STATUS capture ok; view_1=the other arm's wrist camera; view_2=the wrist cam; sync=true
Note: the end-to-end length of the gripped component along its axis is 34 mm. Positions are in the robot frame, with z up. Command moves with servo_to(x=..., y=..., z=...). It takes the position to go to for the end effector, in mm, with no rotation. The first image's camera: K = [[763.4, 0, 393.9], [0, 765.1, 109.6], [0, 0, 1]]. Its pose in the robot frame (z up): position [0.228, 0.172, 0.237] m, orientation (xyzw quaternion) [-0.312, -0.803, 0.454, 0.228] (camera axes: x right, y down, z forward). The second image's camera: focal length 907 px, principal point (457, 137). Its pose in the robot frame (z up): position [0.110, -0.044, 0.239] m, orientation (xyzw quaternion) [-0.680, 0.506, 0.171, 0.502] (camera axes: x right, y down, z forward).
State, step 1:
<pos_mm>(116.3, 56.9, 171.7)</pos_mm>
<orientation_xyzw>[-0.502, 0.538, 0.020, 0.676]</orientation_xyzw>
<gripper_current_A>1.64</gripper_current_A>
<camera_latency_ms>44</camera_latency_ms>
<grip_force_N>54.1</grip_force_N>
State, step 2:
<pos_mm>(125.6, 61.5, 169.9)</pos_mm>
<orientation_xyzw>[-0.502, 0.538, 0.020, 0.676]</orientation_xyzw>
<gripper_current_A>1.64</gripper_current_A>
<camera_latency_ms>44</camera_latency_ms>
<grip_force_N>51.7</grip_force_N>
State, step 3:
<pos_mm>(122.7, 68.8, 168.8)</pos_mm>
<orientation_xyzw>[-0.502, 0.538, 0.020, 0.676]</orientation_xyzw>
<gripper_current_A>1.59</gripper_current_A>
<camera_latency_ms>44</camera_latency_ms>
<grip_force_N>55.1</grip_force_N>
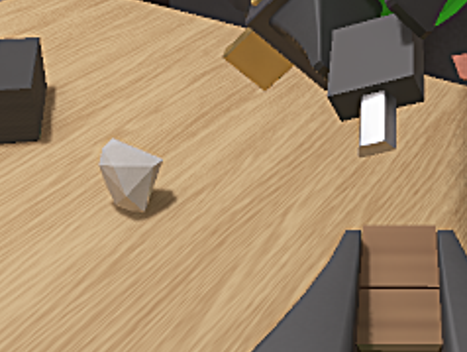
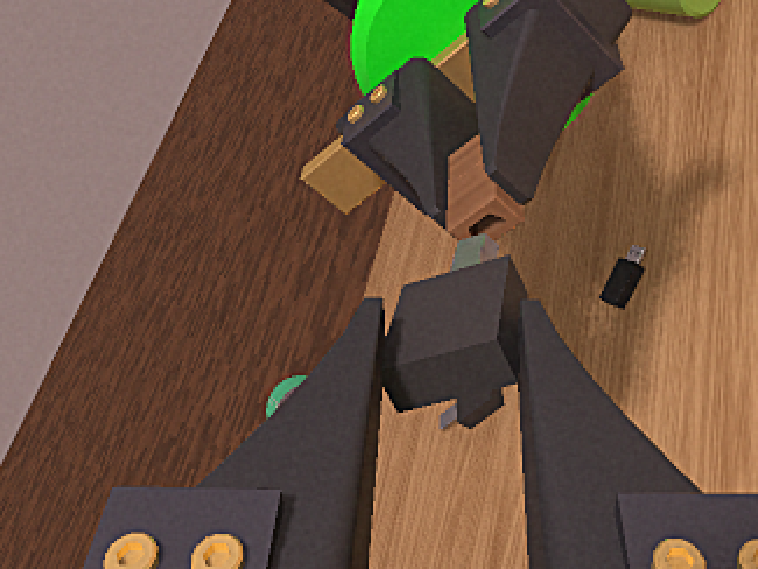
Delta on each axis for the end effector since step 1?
(6.4, 11.9, -2.9)

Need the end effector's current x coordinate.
122.7

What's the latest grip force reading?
55.1 N

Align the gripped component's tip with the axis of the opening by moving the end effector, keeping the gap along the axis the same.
servo_to(x=118.4, y=72.1, z=161.3)
